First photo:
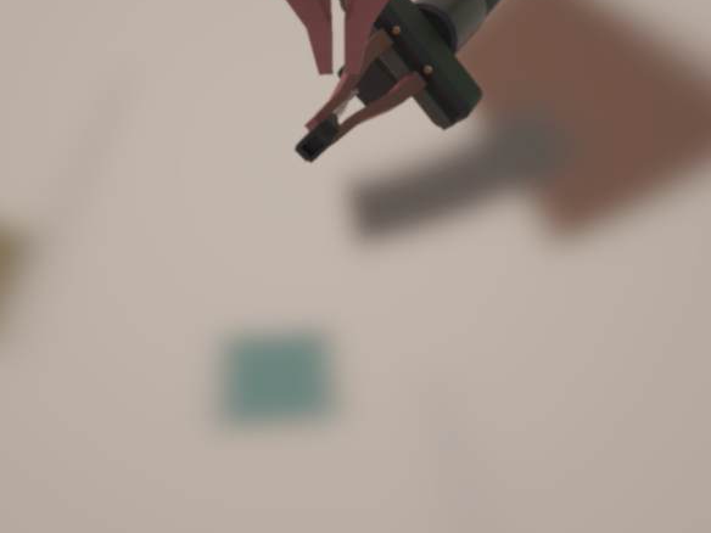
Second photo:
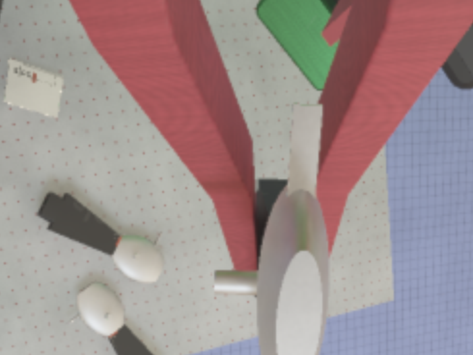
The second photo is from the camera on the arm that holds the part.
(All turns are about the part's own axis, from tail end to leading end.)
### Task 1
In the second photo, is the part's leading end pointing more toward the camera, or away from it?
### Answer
away

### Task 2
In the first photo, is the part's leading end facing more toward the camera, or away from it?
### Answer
toward

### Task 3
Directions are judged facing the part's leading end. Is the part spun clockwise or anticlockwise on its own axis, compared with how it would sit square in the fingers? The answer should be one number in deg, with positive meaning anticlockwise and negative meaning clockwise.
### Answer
4.4

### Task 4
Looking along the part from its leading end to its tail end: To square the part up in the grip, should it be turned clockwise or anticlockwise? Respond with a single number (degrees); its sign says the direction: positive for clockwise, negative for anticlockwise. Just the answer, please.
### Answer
4.4
